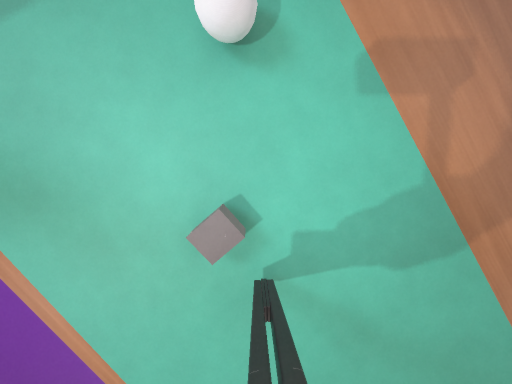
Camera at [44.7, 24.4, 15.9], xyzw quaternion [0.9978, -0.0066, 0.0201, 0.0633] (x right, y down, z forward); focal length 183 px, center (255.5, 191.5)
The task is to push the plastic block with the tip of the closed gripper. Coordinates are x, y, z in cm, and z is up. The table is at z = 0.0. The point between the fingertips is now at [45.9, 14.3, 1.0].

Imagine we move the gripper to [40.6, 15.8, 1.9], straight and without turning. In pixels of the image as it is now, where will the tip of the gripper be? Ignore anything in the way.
[199, 276]

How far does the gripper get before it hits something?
All the way

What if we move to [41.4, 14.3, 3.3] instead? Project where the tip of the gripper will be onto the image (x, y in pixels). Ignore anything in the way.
[206, 306]
